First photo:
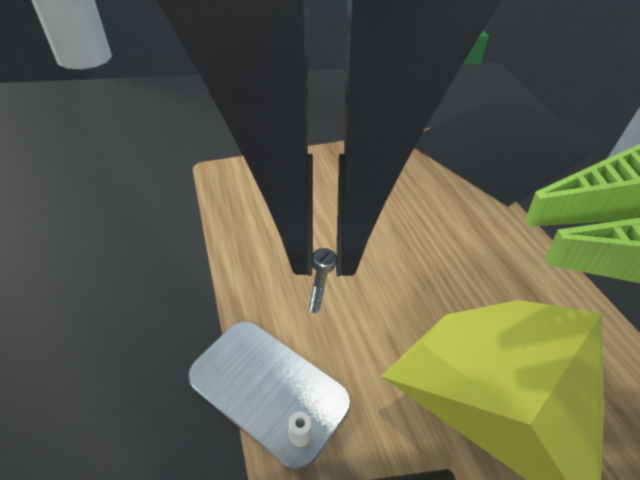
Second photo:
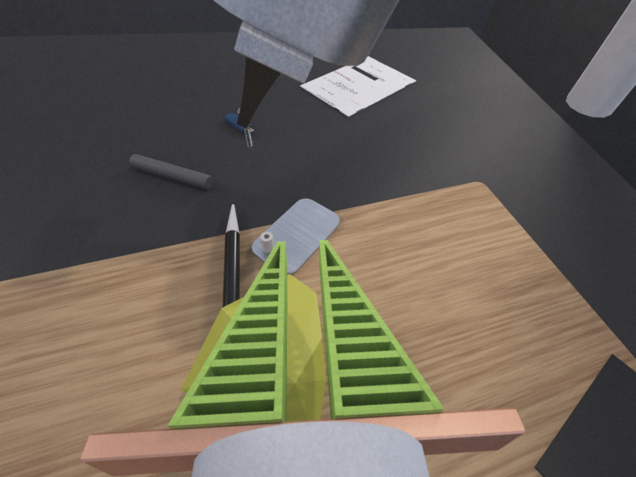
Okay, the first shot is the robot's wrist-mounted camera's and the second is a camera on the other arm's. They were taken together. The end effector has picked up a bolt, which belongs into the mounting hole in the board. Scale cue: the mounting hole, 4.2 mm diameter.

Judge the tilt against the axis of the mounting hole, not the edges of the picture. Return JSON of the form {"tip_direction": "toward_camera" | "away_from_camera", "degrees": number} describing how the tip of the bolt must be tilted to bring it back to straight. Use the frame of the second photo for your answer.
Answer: {"tip_direction": "toward_camera", "degrees": 4}
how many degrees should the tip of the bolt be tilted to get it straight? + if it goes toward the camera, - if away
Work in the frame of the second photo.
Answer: +4°
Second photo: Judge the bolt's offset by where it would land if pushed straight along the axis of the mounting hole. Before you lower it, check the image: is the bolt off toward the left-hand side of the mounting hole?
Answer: Yes
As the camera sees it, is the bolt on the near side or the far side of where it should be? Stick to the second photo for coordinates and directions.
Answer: the near side
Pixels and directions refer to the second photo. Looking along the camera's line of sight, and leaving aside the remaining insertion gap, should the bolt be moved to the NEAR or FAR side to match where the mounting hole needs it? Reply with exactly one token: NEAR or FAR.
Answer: FAR
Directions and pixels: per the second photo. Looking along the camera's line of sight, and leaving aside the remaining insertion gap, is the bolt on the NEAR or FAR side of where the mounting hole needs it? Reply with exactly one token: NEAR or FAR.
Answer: NEAR
